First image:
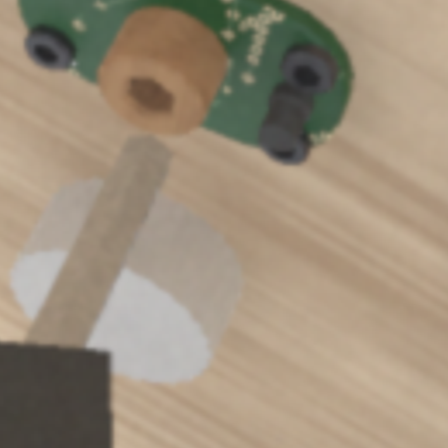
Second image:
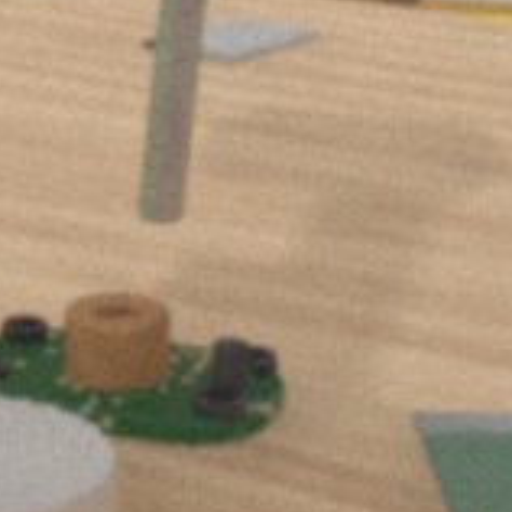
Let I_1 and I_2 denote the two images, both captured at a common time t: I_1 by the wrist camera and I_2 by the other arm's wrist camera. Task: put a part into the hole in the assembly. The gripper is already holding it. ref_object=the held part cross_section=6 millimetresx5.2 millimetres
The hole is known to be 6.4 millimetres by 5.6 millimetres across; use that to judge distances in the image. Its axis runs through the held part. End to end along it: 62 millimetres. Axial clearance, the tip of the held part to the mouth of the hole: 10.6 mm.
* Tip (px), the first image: (149, 152)
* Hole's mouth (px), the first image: (149, 98)
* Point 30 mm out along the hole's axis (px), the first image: (40, 305)
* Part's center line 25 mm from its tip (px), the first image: (66, 321)
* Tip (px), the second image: (159, 220)
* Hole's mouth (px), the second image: (117, 308)
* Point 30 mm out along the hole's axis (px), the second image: (119, 77)
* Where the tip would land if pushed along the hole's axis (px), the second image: (158, 298)
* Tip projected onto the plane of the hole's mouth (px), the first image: (184, 82)

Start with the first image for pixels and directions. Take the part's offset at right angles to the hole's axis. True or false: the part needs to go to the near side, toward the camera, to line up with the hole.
False

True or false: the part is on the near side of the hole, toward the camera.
True

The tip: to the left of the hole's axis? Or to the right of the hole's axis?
Right

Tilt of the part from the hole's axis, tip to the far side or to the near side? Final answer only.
Far side

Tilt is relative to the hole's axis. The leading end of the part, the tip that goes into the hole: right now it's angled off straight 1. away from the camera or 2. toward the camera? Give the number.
1

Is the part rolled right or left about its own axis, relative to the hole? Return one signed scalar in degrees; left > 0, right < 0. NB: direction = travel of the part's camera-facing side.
0

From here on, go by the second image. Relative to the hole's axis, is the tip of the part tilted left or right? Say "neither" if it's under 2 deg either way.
Left

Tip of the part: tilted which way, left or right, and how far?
5° to the left
